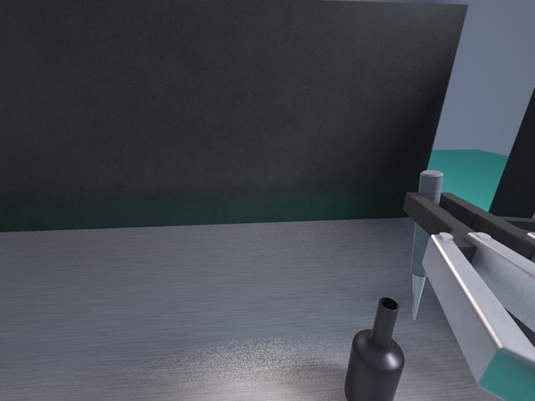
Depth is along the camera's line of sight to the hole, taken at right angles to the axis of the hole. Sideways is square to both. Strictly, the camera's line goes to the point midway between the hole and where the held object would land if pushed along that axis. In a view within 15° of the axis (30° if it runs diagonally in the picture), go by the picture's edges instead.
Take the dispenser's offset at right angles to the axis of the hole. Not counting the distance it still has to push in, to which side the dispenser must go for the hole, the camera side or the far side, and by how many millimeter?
To the far side, 7 mm.
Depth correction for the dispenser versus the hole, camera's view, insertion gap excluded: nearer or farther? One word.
farther
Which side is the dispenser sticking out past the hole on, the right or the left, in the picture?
right
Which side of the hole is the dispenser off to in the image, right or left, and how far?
Right, 19 mm
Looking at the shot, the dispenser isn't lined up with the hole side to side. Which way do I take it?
Left
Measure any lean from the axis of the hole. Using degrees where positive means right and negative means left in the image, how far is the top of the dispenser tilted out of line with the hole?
-6.2°
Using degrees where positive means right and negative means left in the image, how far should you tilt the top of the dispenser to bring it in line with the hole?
6.2°
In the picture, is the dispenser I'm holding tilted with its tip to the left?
No
